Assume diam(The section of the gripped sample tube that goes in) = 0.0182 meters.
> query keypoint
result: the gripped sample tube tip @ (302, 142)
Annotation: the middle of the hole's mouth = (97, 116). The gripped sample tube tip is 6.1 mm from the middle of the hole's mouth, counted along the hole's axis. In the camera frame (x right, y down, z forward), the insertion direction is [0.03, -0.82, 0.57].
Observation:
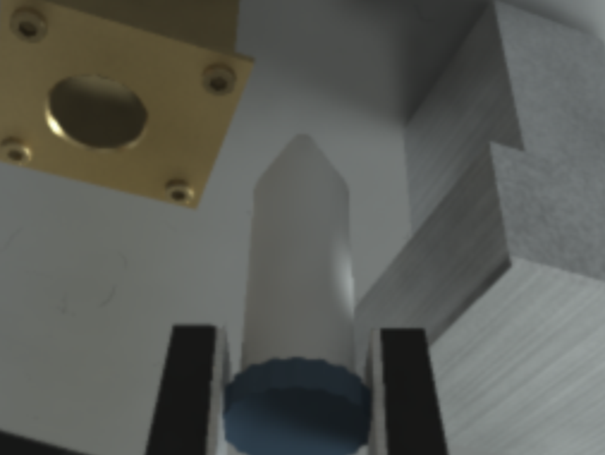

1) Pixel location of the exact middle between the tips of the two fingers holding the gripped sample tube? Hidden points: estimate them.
(297, 350)
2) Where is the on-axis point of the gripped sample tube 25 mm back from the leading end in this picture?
(300, 229)
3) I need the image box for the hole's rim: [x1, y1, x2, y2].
[48, 77, 145, 151]
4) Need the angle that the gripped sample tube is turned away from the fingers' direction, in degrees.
6
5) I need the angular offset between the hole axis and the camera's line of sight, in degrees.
44
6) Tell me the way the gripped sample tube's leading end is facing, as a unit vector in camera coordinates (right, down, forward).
[0.04, -0.76, 0.65]
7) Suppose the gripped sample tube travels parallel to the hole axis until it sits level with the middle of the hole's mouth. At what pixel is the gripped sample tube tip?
(302, 122)
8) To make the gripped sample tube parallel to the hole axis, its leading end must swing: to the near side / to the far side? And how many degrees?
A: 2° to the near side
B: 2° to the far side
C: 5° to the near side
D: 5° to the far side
C
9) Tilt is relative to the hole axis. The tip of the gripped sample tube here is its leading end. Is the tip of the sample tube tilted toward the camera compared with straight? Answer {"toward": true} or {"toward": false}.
{"toward": false}
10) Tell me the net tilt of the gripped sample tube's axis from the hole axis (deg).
6
